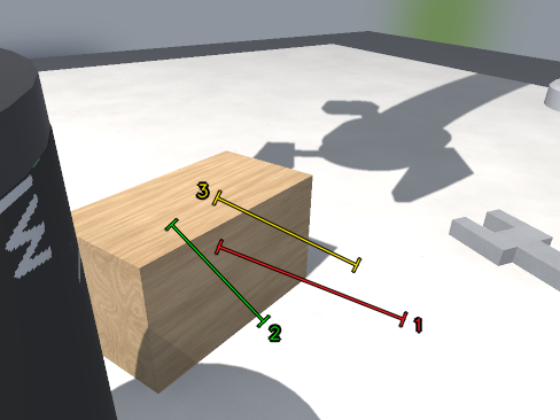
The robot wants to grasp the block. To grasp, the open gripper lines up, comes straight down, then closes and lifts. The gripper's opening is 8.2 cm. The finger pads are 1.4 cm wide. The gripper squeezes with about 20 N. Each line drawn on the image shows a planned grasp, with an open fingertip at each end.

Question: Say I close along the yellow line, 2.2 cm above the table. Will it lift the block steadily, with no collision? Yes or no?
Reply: Yes
